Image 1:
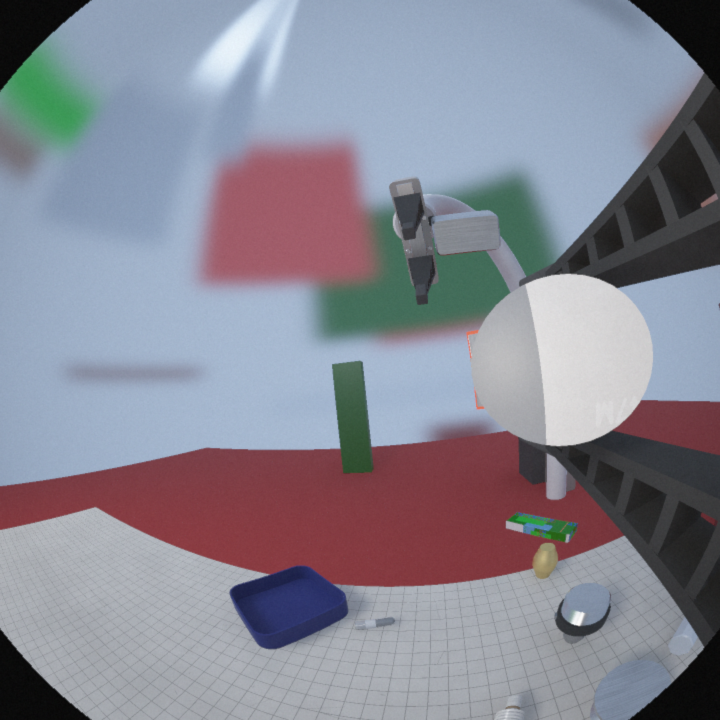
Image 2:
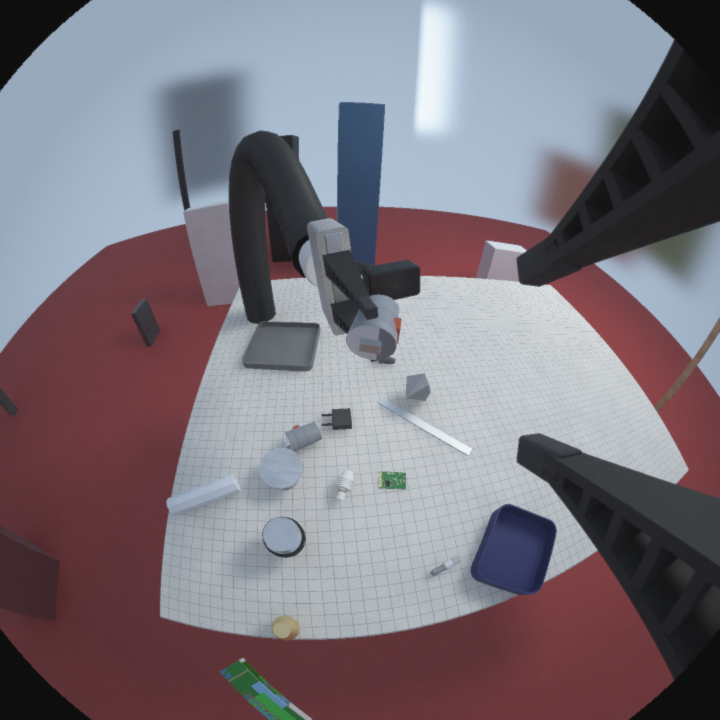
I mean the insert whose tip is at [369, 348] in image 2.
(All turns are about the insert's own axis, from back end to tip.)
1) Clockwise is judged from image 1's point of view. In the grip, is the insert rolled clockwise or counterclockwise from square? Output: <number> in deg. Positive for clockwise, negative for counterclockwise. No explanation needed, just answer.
-8.4
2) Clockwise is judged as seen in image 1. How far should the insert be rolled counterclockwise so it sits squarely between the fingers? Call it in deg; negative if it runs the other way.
-8.4
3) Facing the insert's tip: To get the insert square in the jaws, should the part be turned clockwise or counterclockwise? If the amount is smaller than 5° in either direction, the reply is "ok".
counterclockwise
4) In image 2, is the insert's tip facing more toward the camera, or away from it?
toward
